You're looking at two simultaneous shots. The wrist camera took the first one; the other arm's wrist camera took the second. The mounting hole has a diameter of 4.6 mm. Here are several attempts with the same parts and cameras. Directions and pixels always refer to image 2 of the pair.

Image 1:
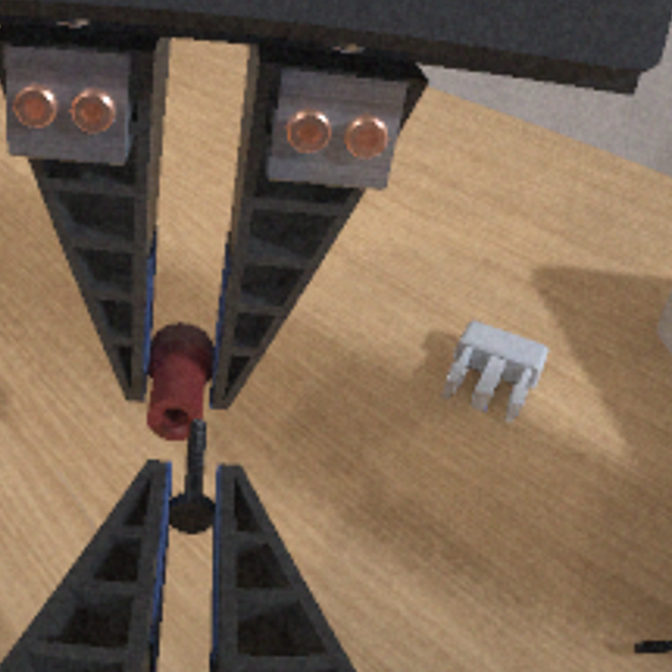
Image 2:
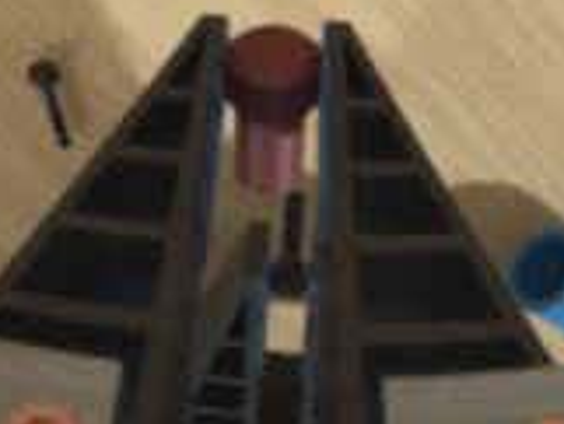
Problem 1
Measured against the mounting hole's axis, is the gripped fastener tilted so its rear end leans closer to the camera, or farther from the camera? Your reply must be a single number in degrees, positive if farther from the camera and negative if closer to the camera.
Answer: 0
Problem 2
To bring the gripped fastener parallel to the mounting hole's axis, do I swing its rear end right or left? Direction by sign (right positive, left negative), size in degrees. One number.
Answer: 0

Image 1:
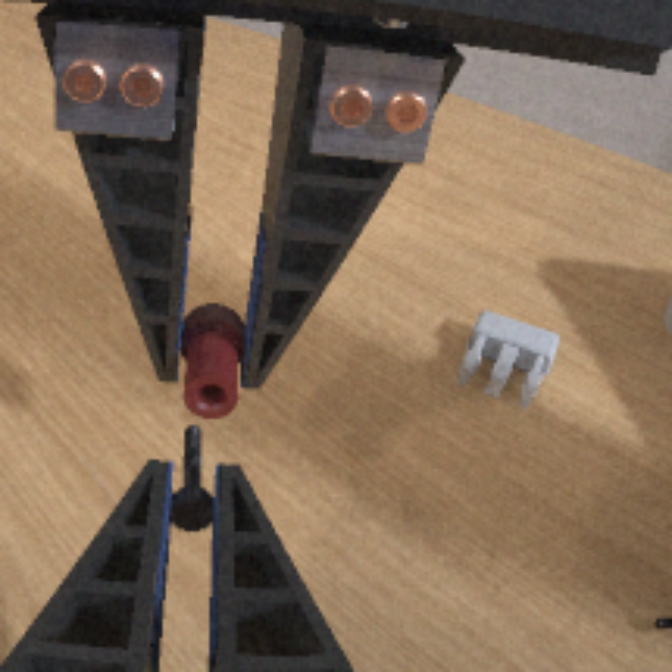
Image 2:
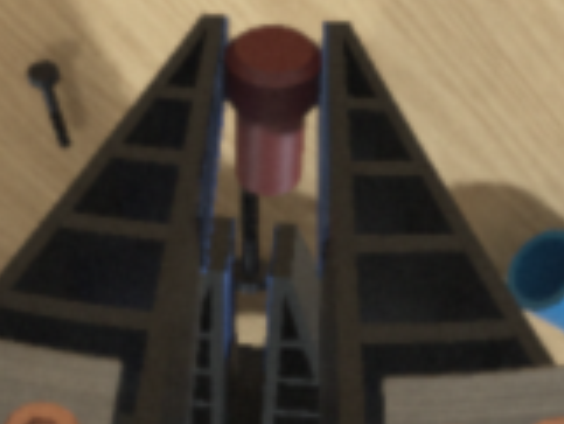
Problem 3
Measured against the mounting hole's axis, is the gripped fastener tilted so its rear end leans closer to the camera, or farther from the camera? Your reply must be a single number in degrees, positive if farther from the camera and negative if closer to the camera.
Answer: -6
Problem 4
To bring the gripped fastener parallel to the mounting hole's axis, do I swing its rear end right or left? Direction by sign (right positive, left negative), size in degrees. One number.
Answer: -1

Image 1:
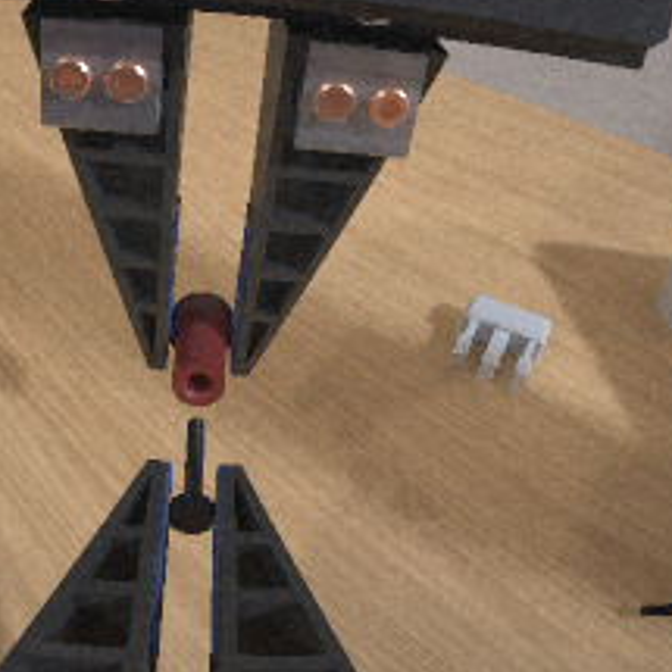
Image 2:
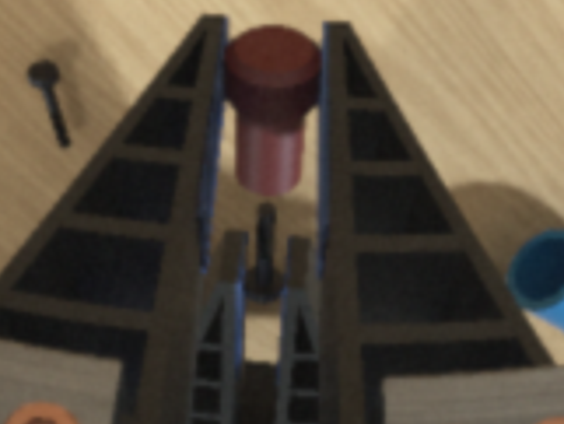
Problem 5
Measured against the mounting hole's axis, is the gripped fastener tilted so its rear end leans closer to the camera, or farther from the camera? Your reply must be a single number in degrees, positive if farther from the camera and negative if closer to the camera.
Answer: 0
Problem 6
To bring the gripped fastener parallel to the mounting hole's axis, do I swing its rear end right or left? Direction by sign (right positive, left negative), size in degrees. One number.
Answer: 0

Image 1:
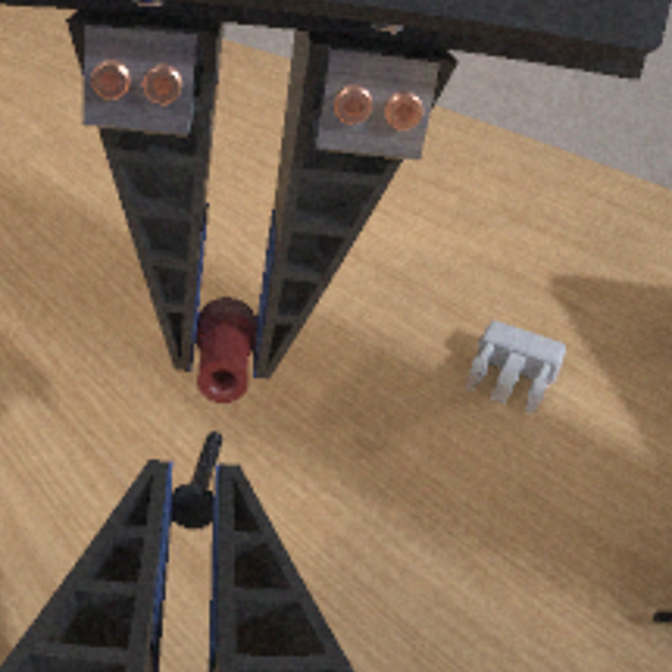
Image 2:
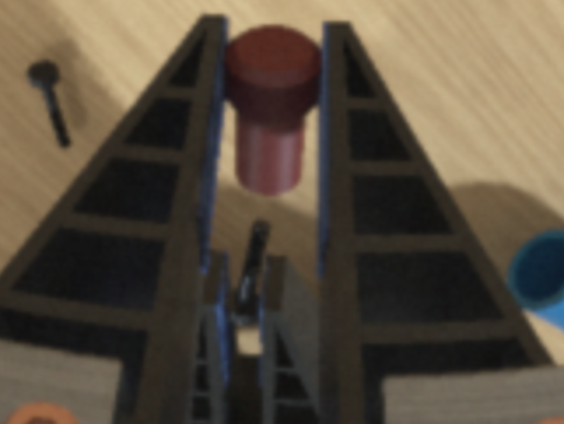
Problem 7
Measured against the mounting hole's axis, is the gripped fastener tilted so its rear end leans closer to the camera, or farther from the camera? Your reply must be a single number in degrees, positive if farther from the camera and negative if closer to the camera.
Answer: -8
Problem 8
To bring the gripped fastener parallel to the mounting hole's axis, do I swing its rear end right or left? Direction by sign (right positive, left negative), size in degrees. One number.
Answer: +7
